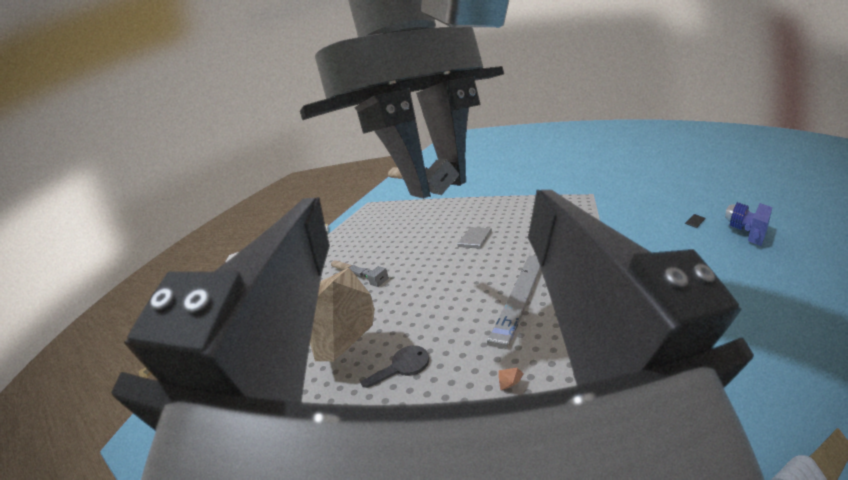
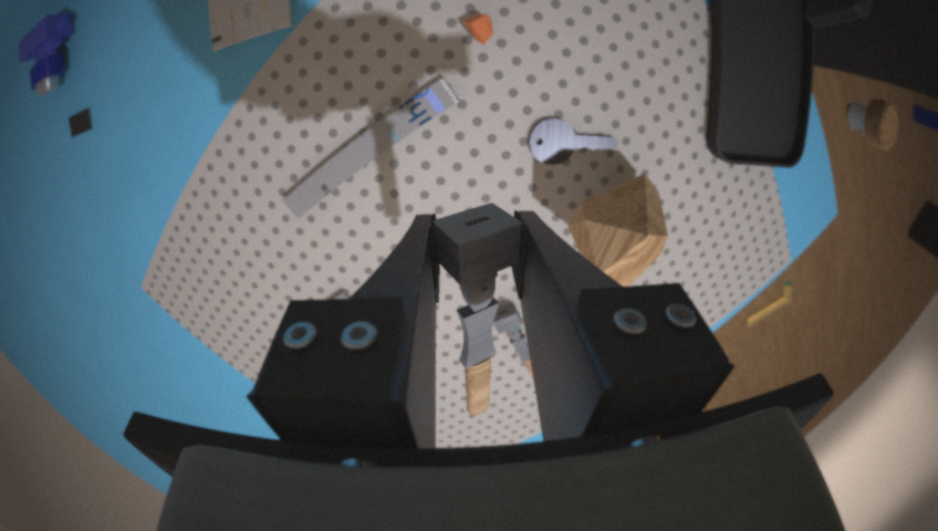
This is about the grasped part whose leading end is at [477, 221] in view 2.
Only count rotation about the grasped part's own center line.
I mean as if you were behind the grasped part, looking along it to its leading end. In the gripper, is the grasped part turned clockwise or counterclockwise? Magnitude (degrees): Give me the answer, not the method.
29° clockwise
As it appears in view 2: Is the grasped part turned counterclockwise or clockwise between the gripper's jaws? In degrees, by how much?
29° counterclockwise
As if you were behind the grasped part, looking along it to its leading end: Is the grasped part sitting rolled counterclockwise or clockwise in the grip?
clockwise
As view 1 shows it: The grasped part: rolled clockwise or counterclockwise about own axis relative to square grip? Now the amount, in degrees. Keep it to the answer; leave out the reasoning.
29° counterclockwise
